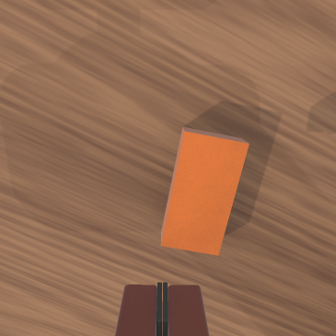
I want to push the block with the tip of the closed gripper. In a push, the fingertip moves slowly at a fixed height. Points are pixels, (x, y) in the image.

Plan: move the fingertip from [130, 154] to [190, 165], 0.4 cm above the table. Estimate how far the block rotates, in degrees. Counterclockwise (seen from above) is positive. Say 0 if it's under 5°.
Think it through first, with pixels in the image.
In the image, it goes mostly right.
The center of mass is at [200, 192].
The push's line passes above the center of mass.
Pushing right, above the center of mass, turns it clockwise.
Answer: -29
